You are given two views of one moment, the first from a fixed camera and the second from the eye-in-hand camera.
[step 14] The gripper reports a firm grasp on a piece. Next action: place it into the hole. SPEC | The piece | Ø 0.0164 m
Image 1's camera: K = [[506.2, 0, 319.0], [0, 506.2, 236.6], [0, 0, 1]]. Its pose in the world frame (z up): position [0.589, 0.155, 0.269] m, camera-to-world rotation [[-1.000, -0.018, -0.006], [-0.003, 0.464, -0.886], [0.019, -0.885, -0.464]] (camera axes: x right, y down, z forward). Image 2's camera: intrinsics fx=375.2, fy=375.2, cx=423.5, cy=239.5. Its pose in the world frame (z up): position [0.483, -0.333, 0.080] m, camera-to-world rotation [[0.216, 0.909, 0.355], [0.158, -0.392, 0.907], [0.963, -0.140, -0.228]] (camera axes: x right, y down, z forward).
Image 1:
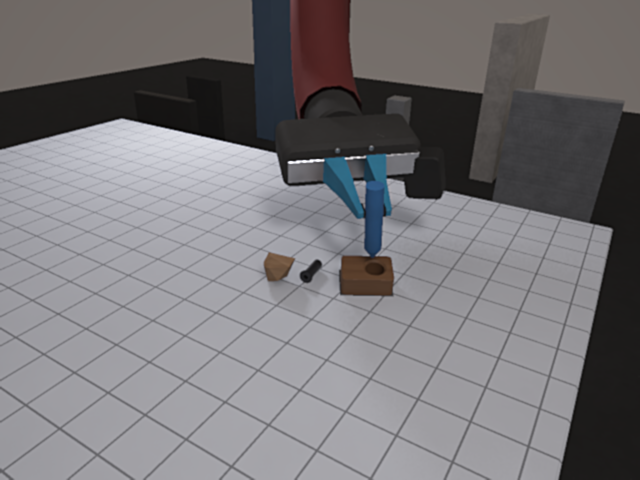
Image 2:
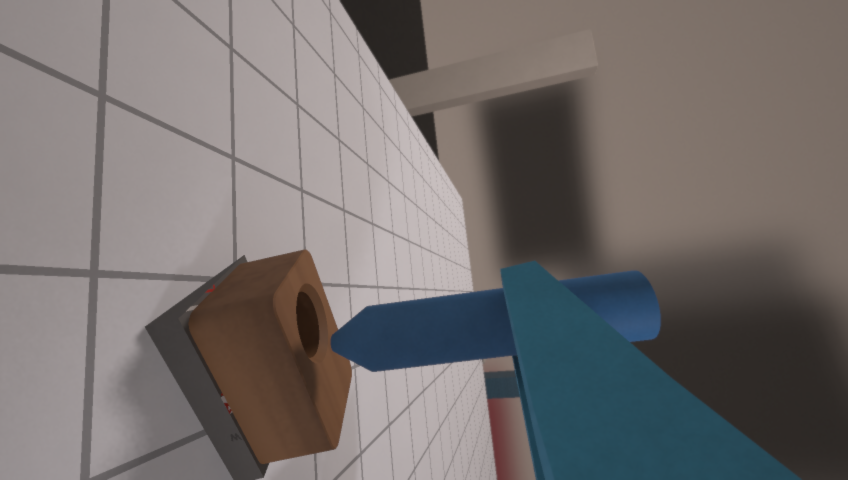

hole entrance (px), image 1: (374, 267)
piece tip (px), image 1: (372, 256)
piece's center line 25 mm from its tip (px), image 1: (373, 234)
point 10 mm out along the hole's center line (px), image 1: (375, 259)
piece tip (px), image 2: (333, 343)
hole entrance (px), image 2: (313, 322)
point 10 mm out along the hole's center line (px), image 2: (348, 315)
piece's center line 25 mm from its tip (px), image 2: (429, 330)
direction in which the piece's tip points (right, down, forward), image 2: [-0.99, 0.14, 0.08]
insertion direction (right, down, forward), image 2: [-0.98, 0.22, 0.04]
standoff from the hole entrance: 6.7 mm
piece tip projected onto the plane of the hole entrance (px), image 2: (308, 348)
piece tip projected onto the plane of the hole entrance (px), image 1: (371, 261)
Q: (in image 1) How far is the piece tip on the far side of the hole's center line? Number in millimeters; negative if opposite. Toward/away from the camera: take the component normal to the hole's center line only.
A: 8.1
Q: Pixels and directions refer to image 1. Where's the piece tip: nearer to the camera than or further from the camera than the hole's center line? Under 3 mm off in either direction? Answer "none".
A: further
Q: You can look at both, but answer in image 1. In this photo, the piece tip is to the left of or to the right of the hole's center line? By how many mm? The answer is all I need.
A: 3.5 mm left
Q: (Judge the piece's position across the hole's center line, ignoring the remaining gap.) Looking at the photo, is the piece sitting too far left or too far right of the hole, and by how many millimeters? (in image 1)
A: Too far left, 3.5 mm
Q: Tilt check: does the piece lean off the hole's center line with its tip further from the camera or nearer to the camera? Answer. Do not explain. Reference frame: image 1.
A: nearer
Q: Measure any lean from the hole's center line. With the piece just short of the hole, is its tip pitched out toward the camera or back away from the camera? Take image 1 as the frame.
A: Out toward the camera
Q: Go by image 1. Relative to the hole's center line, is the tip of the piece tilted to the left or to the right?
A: right
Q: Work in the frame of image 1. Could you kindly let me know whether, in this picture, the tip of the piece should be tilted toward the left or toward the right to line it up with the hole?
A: The tip should be tilted toward the left.
